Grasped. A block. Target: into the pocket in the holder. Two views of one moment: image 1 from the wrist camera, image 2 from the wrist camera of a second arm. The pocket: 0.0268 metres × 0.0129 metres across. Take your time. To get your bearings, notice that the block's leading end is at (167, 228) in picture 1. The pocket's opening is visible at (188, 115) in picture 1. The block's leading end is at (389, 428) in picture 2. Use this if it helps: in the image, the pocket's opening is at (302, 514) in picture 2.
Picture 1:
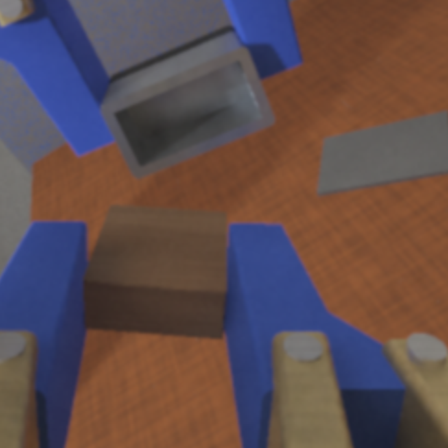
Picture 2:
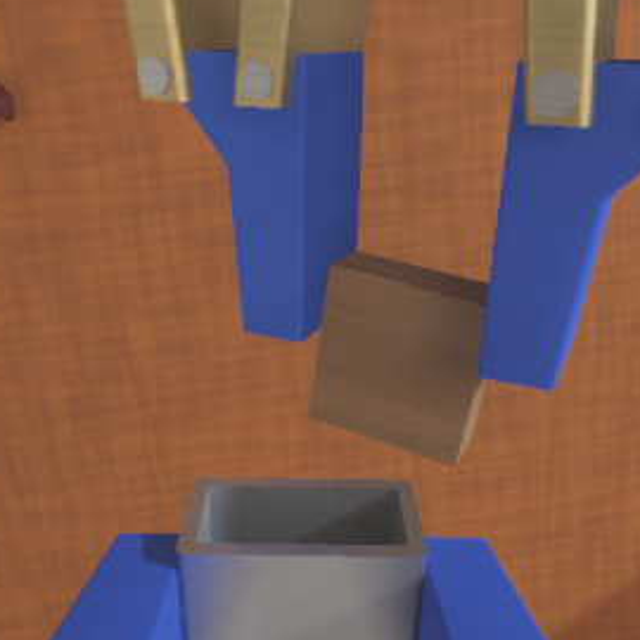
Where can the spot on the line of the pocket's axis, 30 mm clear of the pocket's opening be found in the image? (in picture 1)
(196, 182)
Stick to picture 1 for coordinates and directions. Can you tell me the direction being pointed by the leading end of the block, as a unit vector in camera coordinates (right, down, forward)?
[0.07, -0.36, 0.93]
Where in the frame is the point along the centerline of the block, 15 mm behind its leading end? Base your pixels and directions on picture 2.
(407, 342)
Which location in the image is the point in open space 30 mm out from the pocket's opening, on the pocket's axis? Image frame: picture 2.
(305, 301)
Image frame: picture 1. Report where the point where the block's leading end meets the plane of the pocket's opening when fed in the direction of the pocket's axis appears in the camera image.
(167, 225)
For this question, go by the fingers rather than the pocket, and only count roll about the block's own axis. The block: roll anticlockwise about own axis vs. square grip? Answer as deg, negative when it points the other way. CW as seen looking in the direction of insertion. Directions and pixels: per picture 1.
0
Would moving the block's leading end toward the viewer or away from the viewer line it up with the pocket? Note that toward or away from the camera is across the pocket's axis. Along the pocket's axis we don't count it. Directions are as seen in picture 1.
toward
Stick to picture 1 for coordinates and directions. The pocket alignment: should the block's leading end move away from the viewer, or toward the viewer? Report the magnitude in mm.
24.6 mm toward
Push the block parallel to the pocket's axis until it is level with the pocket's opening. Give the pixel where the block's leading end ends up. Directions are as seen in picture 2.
(389, 437)
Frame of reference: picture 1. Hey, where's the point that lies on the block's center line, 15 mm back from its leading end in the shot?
(160, 273)
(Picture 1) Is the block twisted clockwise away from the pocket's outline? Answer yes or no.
Yes
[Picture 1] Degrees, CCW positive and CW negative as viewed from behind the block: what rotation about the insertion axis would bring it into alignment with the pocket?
25°
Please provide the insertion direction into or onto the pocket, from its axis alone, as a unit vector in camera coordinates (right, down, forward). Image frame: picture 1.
[-0.03, -0.33, 0.94]
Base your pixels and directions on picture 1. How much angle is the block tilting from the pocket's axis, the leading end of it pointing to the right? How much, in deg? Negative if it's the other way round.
+6
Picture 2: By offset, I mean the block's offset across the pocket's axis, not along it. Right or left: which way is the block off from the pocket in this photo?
It's off to the right.
